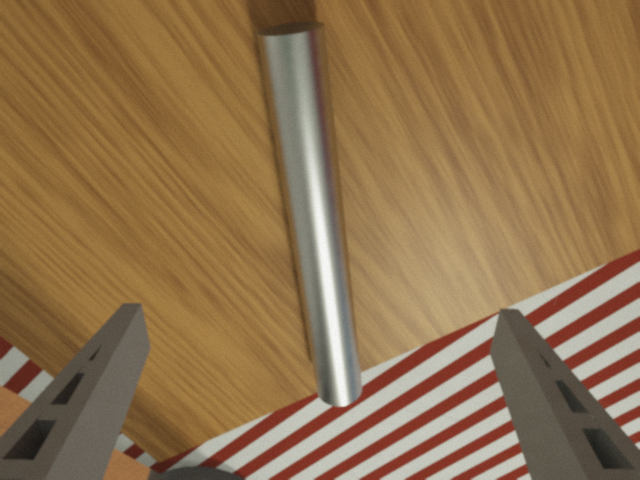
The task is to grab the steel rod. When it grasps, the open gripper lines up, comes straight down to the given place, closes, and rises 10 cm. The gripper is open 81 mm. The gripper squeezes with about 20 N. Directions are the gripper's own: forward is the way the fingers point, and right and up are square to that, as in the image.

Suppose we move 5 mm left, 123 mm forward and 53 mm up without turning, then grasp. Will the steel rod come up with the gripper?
No.

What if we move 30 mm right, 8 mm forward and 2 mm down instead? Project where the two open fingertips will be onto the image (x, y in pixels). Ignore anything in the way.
[279, 311] and [607, 316]

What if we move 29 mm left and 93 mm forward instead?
[139, 165] and [351, 168]
